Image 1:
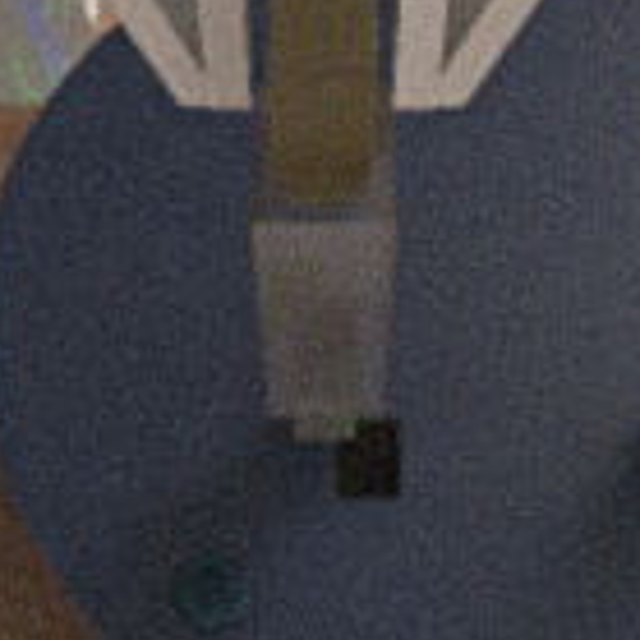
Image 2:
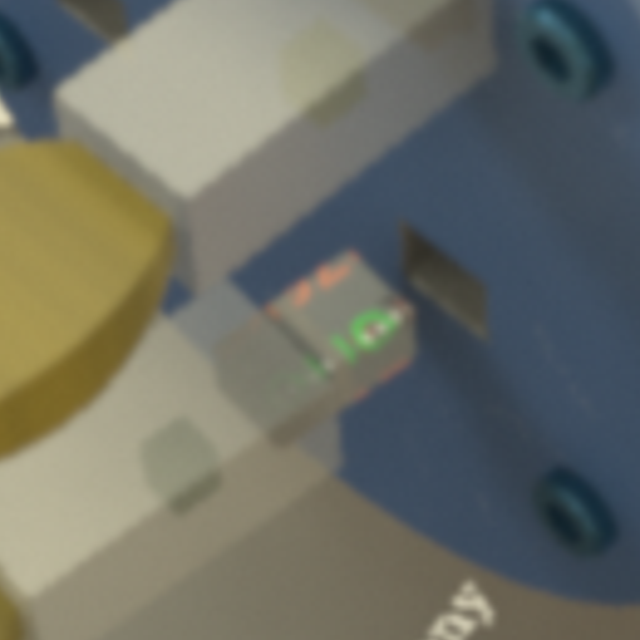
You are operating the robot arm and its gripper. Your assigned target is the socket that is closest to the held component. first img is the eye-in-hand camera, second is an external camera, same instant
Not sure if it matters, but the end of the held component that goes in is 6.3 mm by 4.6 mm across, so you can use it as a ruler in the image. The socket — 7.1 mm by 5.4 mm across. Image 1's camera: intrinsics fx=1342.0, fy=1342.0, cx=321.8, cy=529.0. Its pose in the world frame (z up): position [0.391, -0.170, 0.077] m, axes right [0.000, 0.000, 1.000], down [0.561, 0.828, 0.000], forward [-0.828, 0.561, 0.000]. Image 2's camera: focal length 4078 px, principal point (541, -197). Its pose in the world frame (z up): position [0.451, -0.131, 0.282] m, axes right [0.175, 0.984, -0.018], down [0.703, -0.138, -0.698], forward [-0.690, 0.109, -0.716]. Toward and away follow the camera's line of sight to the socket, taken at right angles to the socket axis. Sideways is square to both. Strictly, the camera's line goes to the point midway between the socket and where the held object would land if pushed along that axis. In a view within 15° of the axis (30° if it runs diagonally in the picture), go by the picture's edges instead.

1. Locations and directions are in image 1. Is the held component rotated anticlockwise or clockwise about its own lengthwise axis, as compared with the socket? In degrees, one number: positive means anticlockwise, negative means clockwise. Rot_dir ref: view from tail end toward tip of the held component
0
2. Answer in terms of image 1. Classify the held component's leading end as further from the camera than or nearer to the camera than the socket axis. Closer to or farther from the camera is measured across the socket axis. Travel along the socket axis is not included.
further
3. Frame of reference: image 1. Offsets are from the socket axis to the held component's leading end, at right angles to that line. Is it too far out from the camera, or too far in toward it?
Too far out from the camera, 3.2 mm.
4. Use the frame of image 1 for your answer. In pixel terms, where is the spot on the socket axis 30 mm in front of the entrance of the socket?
(382, 259)
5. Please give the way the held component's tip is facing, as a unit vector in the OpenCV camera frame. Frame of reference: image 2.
[0.76, -0.48, 0.44]
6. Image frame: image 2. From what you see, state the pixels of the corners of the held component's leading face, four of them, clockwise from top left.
(349, 250), (414, 310), (417, 355), (353, 294)
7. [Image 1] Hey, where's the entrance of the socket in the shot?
(366, 456)
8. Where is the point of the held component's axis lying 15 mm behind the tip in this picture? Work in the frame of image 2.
(193, 434)
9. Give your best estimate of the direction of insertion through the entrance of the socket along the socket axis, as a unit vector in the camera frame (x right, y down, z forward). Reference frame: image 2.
[0.70, -0.52, 0.49]
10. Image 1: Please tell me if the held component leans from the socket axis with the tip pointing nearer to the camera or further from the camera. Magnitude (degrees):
5 degrees nearer
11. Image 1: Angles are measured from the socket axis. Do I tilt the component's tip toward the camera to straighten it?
No.
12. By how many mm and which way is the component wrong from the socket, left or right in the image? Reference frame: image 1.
3.5 mm left
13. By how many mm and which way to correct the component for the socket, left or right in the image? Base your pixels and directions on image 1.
3.5 mm right
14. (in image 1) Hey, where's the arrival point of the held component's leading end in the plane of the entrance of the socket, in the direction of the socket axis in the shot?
(325, 419)
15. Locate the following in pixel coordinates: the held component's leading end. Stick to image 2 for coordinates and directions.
(383, 302)
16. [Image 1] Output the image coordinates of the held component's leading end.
(325, 407)
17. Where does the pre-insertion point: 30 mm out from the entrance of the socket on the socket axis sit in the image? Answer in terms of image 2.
(76, 577)
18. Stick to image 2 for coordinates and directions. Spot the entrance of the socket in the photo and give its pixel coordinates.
(443, 279)
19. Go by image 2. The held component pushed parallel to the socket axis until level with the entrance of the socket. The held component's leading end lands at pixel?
(407, 282)
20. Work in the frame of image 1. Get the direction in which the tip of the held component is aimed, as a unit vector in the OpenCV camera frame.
[0.01, 0.42, 0.91]
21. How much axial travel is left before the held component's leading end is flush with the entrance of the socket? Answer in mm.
2.1 mm
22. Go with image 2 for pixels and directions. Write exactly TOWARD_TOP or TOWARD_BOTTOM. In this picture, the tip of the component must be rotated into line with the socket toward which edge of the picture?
TOWARD_TOP
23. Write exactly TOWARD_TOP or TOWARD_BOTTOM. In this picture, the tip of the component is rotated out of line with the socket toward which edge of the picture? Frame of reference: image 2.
TOWARD_BOTTOM
